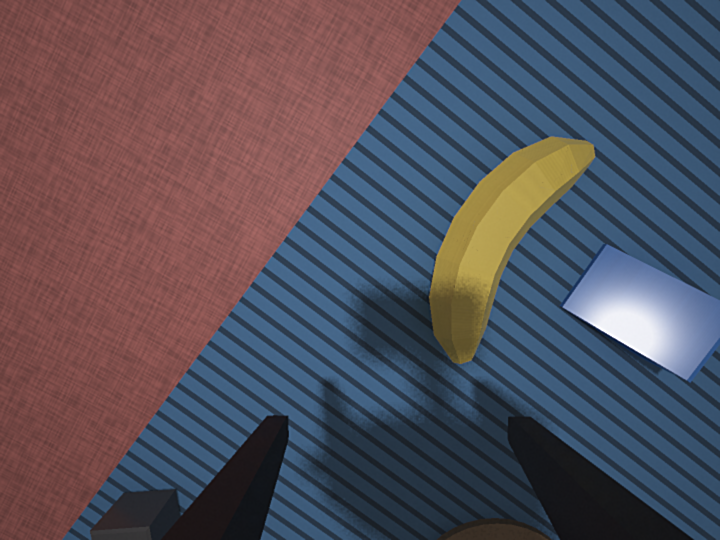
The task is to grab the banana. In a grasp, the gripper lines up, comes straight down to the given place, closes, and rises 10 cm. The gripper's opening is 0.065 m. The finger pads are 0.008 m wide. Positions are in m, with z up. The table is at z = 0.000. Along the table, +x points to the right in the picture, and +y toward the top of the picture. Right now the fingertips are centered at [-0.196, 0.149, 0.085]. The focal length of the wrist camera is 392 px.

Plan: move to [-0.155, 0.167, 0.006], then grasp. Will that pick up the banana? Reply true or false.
true
